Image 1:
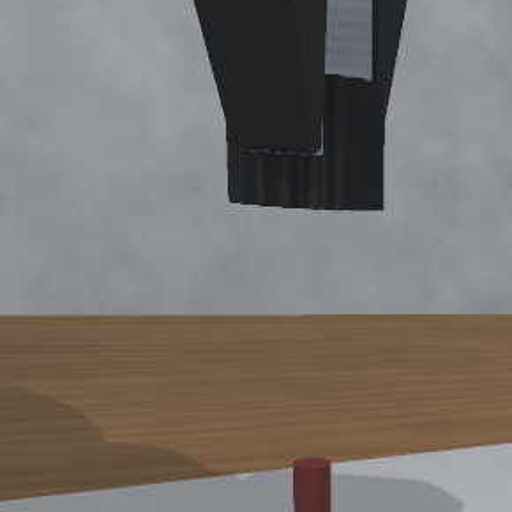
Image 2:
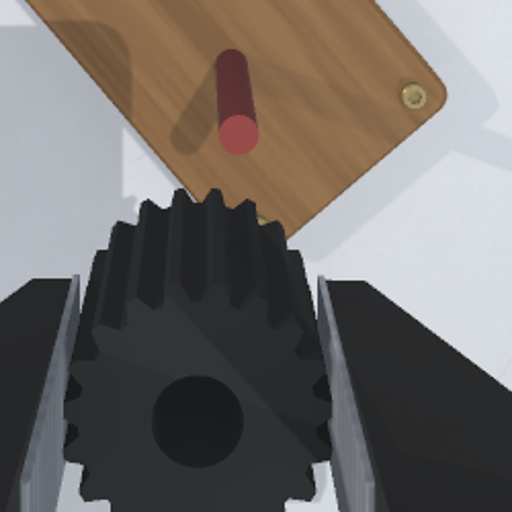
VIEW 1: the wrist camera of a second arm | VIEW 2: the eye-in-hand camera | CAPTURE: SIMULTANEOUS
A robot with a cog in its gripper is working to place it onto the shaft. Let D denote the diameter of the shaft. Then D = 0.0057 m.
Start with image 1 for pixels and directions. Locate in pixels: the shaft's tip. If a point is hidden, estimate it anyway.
x=311, y=462
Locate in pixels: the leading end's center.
x=308, y=205
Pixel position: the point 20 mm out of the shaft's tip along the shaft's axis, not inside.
x=310, y=339
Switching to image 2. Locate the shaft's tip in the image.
x=238, y=135
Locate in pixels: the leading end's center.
x=198, y=299
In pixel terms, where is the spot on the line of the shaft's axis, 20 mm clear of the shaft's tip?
x=245, y=194
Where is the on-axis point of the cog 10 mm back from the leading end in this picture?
x=197, y=357
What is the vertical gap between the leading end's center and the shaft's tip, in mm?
40
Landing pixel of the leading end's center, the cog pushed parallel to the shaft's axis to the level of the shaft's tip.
x=199, y=150
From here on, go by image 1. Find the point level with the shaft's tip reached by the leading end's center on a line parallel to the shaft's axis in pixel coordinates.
x=311, y=451
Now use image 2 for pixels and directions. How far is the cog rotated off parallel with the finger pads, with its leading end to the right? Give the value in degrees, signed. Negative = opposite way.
0.0
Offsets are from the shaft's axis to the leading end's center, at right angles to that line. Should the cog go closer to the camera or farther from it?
Closer
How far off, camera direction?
2 mm too far from the camera.
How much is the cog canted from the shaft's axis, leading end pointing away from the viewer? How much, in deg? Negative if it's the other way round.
0.0
